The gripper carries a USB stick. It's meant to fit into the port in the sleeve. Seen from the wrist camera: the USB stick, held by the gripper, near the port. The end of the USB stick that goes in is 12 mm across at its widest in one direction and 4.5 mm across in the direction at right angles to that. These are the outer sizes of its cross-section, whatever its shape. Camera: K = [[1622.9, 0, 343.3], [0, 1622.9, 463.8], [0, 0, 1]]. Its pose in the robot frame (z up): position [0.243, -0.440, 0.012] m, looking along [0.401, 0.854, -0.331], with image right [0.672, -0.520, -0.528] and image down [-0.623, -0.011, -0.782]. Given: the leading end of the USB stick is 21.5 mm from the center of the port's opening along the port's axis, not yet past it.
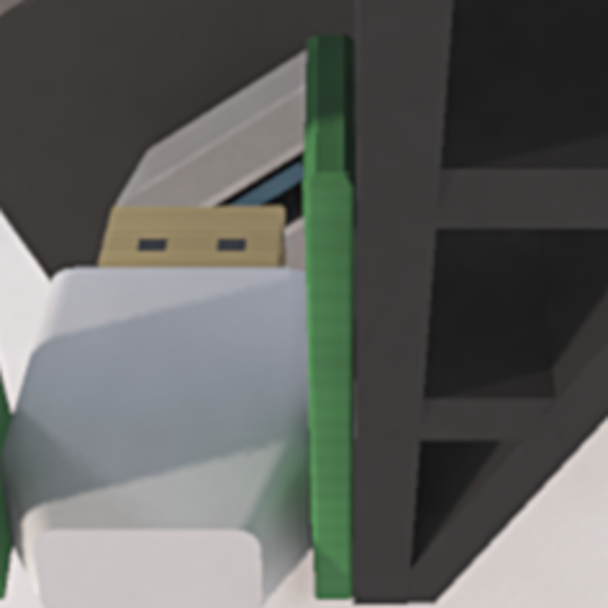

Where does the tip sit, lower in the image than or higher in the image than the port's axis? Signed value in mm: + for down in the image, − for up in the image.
-4.0
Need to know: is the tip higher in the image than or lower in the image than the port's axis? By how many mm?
4.0 mm higher
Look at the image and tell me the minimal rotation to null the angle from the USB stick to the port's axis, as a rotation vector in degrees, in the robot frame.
[-9, 7, 6]
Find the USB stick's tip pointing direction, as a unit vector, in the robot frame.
[0.69, 0.69, 0.20]
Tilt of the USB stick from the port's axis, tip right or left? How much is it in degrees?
1° left
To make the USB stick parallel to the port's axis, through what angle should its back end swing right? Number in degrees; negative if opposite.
-1
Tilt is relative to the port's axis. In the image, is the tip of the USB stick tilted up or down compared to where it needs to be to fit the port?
up
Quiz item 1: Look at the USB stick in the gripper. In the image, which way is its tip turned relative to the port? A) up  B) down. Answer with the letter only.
A
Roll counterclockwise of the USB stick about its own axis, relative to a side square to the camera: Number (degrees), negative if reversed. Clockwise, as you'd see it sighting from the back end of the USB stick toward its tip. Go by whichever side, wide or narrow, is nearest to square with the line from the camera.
10
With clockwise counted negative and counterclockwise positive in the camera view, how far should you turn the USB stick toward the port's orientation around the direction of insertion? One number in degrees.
+32°
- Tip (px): (199, 233)
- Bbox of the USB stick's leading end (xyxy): [111, 205, 285, 261]
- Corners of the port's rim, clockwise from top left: (184, 223), (307, 147), (337, 196), (215, 270)
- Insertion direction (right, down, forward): [0.02, -0.40, 0.91]
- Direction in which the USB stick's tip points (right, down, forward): [0.00, -0.59, 0.80]
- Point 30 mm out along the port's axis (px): (228, 327)
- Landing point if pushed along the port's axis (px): (227, 162)
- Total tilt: 13°
